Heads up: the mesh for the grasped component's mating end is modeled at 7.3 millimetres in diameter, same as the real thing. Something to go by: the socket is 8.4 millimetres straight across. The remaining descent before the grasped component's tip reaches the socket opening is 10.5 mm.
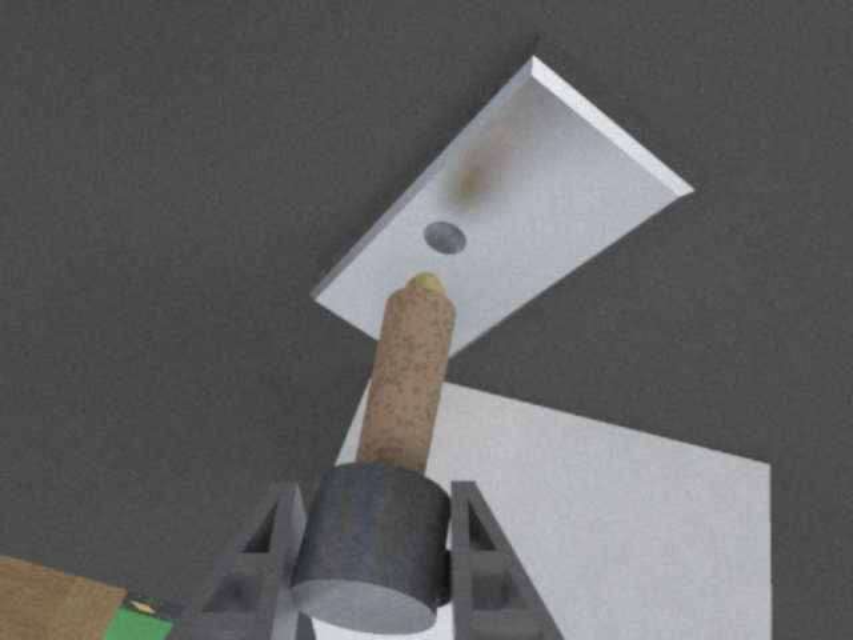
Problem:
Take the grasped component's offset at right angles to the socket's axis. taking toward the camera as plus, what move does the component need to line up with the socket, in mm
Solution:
+1 mm
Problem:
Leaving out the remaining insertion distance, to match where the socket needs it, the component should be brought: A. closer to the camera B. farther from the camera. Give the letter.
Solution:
A
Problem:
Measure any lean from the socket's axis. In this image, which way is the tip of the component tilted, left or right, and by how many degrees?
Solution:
Left, 7 degrees
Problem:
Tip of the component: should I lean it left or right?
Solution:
Right.
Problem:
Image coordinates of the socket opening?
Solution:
(444, 238)
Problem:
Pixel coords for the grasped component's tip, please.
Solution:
(426, 281)
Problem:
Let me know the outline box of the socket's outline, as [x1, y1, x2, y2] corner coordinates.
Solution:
[423, 221, 466, 254]
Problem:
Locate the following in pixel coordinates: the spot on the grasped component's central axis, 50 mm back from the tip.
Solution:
(374, 547)
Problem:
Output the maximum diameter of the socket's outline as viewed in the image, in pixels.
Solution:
45 px
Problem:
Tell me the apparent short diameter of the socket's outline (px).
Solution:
31 px
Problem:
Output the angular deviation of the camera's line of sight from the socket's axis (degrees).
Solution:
45°
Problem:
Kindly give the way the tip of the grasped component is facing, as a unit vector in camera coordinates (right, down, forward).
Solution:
[0.14, -0.76, 0.63]
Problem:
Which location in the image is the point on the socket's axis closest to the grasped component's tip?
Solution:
(429, 277)
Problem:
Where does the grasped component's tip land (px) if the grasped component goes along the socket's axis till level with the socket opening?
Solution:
(442, 242)
